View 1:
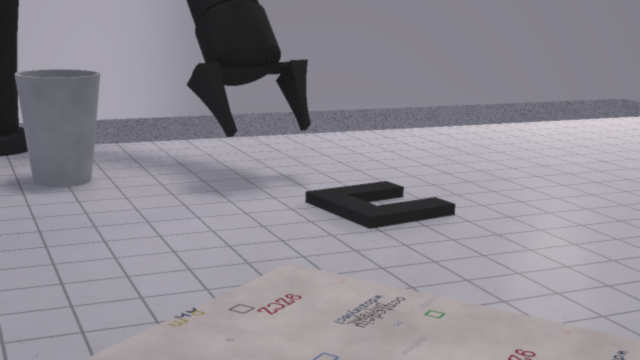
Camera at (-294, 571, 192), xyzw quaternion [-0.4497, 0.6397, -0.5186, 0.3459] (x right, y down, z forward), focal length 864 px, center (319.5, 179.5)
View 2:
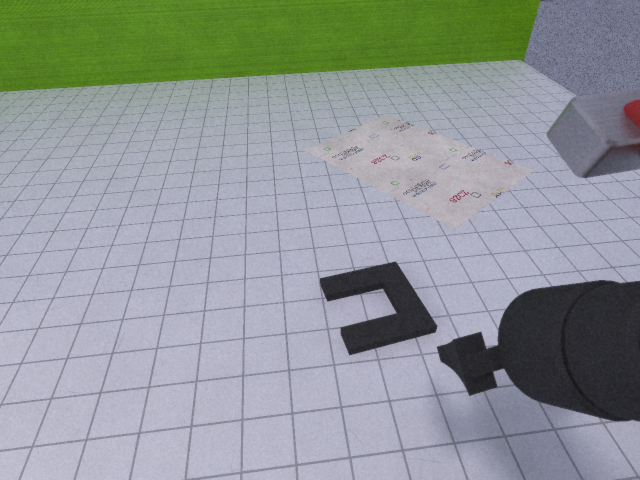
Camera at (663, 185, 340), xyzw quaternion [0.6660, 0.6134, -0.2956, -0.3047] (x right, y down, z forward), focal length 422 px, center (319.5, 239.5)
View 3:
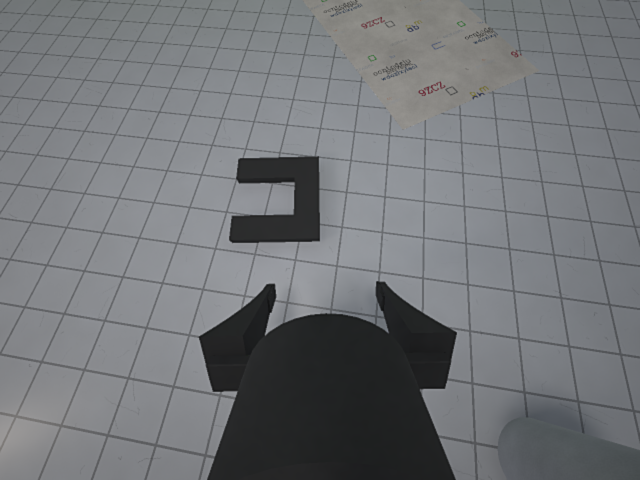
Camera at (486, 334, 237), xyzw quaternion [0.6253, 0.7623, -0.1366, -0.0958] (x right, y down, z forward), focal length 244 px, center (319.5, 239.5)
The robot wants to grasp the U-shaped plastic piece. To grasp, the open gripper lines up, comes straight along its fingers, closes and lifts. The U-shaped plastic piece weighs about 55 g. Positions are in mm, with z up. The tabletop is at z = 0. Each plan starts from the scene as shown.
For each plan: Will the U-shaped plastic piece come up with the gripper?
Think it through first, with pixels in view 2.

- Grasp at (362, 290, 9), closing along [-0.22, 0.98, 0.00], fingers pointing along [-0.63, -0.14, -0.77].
Open fingertips: (372, 300) and (435, 285)
Their height above the table: 9 mm
Way in: clear.
The fingers overlap it by 6 mm from their tips.
Width at the pads: 26 mm
Once gripped, the pads press on it head-on.
Weight: about 55 g
Center of mass: (380, 302)
The pads can hold that.
Answer: Yes

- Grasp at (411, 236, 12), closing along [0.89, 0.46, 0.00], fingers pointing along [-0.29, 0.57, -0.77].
Open fingertips: (339, 308) and (384, 360)
Their height above the table: 12 mm
Way in: clear.
The fingers overlap it by 3 mm from their tips.
Width at the pads: 27 mm
Once gripped, the pads press on it about 20° from head-on.
Weight: about 55 g
Center of mass: (380, 302)
The pads can hold that.
Answer: Yes

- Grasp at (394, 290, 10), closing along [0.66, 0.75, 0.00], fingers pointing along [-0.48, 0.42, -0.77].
Open fingertips: (380, 299) and (446, 333)
Their height above the table: 10 mm
Way in: clear.
The fingers overlap it by 5 mm from their tips.
They meet a corner or a slope.
That's too steep for friction to hold.
Answer: No
